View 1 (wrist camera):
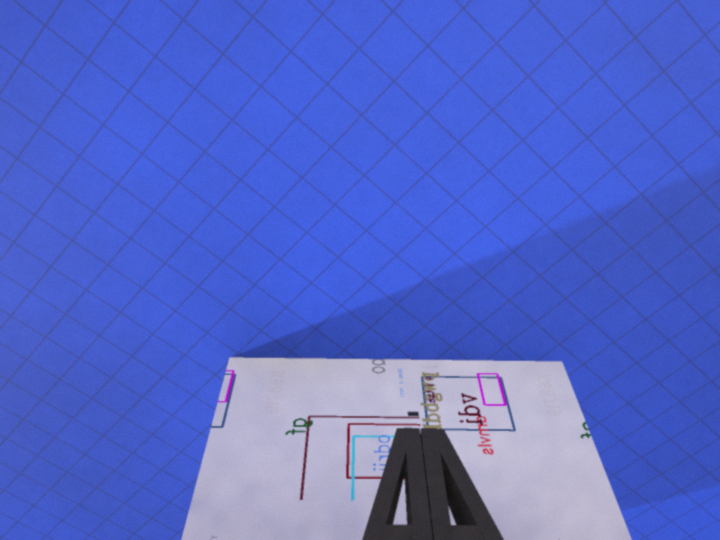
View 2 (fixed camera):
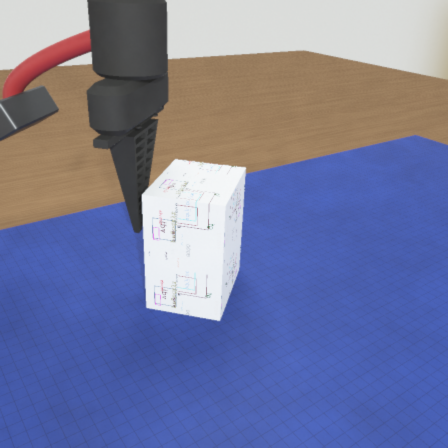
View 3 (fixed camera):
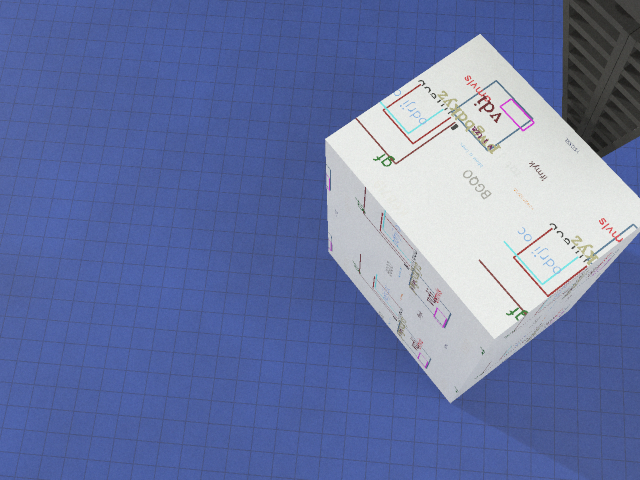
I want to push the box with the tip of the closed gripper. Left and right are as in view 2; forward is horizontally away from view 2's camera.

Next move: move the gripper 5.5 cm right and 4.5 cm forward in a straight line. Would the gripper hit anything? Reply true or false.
true
